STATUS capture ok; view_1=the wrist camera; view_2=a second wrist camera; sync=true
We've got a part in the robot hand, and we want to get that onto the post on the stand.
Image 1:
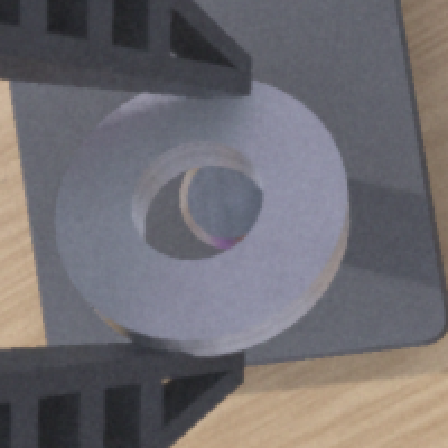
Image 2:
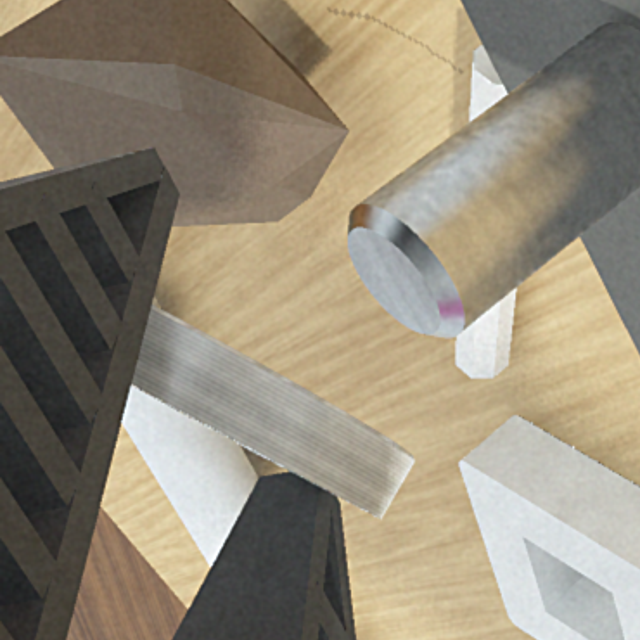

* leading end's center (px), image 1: (206, 221)
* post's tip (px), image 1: (227, 197)
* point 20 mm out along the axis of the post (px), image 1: (188, 192)
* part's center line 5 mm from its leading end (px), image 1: (197, 200)
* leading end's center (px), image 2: (231, 357)
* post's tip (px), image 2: (393, 281)
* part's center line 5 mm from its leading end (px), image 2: (197, 414)
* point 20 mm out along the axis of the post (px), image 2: (200, 431)
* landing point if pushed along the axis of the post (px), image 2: (374, 249)
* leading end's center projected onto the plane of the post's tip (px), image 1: (232, 221)
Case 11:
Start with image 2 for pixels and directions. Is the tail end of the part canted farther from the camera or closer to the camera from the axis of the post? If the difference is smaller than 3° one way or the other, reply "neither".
farther
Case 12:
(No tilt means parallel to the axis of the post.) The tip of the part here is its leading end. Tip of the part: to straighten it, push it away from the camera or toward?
Away
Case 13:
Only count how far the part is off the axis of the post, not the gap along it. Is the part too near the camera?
Yes
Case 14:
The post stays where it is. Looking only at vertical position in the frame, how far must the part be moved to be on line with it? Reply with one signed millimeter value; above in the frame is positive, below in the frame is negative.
-3 mm
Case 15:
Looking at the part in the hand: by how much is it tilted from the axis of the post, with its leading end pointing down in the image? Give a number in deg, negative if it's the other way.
-21.4
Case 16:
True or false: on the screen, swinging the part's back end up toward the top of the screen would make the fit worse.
False
